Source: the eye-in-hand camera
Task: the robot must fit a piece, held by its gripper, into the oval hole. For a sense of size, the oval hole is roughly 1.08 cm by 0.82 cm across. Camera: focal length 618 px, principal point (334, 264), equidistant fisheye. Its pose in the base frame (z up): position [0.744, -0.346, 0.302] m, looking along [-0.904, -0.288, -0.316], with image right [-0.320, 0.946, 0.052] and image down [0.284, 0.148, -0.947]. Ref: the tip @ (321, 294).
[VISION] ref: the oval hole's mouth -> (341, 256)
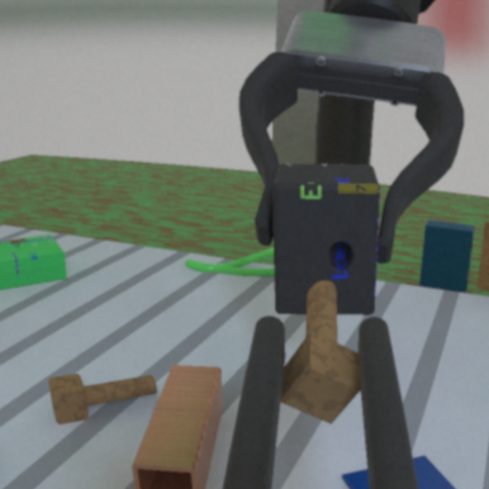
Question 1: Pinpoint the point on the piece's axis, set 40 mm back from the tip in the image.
(321, 388)
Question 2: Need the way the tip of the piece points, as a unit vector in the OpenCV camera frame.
[-0.02, -0.50, 0.87]
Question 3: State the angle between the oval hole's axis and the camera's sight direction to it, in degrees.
22 degrees
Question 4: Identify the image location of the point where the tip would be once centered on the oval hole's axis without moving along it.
(344, 307)
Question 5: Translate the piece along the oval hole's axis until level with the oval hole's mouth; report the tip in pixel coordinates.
(322, 244)
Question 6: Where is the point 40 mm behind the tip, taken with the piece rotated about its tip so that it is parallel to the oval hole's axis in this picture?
(320, 370)
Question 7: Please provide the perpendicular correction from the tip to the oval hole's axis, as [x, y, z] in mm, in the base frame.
[-2.5, 6.2, -4.0]
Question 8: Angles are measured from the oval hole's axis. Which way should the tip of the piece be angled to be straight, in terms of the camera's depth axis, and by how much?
Away from the camera, 7°
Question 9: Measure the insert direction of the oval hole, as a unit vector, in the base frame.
[-0.94, -0.34, 0.07]
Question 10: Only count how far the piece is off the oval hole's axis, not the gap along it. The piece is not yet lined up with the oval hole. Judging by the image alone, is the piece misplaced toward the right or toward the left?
Toward the left
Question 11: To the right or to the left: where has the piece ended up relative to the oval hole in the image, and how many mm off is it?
To the left, 6.4 mm
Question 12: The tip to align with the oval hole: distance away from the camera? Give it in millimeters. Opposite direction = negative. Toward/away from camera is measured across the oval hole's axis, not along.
4.5
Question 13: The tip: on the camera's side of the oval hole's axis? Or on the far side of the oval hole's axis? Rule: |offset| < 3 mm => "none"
camera's side
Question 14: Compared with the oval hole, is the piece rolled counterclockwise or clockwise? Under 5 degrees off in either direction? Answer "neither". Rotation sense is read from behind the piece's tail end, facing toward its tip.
clockwise
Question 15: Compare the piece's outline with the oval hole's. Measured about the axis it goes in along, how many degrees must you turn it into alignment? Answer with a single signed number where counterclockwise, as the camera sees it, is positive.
+31 degrees
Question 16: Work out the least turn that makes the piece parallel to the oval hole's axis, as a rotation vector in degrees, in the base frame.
[2, -7, -1]
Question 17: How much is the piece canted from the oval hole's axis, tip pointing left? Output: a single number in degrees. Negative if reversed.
0
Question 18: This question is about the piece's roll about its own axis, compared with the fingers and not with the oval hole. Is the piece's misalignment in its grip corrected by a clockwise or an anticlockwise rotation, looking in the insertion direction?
Anticlockwise
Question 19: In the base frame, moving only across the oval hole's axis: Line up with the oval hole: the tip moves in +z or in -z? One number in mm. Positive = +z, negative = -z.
-4.0
